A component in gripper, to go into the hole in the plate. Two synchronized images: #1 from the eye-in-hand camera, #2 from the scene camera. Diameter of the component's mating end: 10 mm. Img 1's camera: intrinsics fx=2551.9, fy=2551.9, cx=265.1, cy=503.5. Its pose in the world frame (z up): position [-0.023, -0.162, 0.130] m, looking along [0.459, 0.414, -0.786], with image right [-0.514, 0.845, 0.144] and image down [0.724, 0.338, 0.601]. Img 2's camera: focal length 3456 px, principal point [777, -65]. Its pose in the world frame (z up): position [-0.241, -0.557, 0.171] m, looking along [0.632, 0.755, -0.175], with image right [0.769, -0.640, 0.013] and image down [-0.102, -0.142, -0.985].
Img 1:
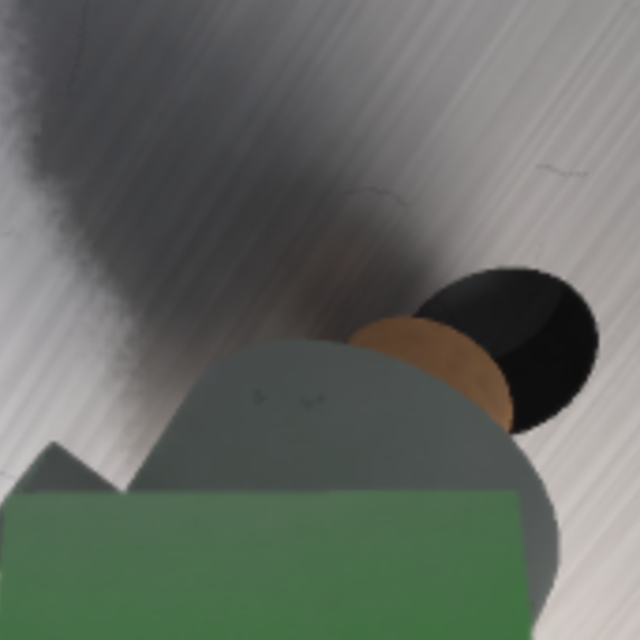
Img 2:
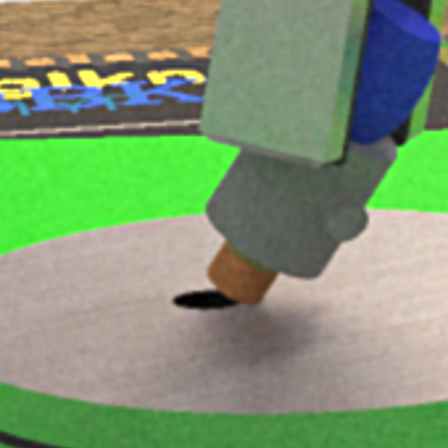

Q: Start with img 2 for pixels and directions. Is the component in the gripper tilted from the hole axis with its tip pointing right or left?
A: Left
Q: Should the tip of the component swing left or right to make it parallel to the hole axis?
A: Right
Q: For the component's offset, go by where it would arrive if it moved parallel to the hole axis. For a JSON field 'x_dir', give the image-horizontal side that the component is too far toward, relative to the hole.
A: right
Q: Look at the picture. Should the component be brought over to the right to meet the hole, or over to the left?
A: left
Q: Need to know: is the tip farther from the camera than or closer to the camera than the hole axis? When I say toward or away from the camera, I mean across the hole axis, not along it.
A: Closer
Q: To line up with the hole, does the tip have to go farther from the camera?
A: Yes
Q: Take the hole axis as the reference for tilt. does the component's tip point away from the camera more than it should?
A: yes
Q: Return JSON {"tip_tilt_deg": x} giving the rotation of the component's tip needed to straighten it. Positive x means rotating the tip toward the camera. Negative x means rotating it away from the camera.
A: {"tip_tilt_deg": 8.6}
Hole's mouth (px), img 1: [497, 355]
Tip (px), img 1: [427, 386]
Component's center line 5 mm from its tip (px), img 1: [394, 446]
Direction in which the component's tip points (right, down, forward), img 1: [0.39, -0.66, 0.65]
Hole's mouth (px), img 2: [208, 299]
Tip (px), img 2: [232, 286]
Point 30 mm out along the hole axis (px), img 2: [205, 115]
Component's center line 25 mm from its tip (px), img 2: [315, 159]
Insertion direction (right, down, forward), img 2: [-0.01, 0.98, 0.17]
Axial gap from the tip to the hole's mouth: 2.6 mm
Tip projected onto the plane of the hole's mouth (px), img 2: [233, 302]
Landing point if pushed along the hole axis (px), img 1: [417, 359]
